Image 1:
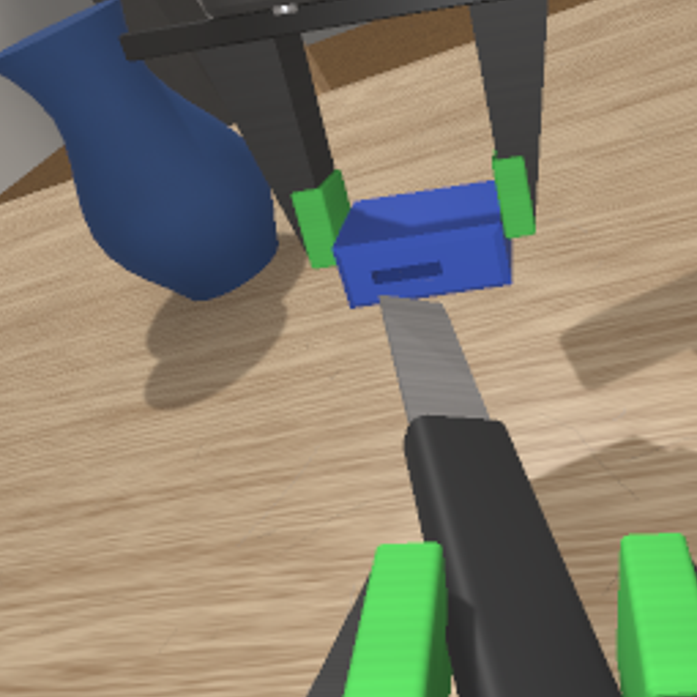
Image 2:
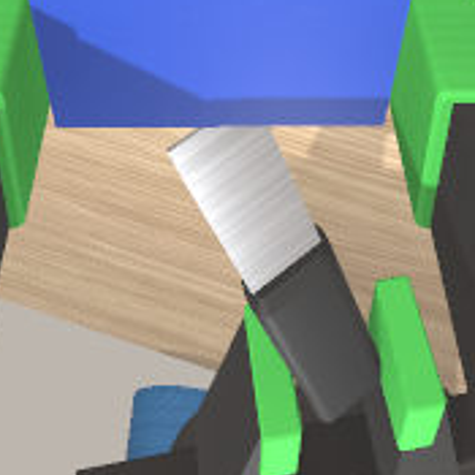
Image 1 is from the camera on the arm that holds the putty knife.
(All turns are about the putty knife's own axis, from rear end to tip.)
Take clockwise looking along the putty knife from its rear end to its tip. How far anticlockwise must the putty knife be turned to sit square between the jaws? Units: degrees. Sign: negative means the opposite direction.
18
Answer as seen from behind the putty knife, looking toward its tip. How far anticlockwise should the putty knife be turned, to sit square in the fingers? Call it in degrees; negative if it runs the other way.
18
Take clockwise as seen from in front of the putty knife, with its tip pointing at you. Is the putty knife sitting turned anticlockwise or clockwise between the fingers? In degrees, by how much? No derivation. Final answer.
Anticlockwise, 18°
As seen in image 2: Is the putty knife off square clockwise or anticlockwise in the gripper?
Anticlockwise
